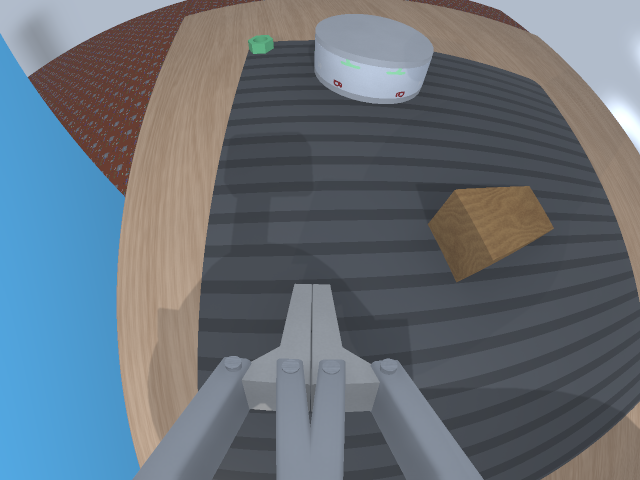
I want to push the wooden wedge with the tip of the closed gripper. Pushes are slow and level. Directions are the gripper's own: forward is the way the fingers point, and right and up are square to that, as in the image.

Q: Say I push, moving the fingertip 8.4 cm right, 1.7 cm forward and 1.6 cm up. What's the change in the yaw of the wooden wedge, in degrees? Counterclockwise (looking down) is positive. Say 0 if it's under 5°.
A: 8

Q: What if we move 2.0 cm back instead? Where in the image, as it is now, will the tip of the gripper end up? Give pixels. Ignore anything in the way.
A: (311, 330)

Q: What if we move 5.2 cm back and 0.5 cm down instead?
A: (310, 416)
